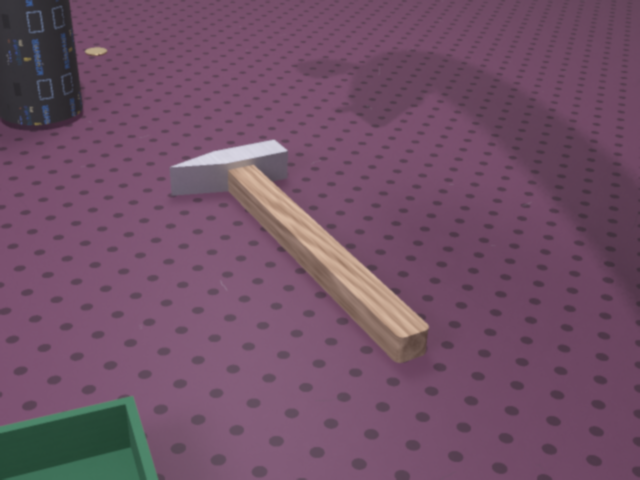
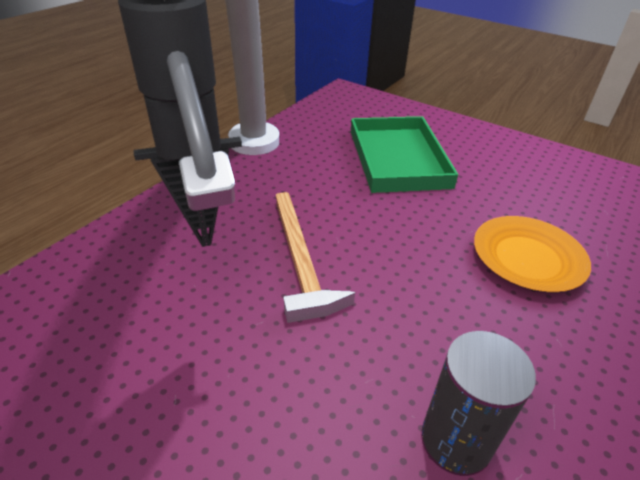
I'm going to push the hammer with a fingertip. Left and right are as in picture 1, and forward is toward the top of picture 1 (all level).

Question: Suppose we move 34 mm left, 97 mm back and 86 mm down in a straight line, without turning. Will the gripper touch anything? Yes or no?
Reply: No
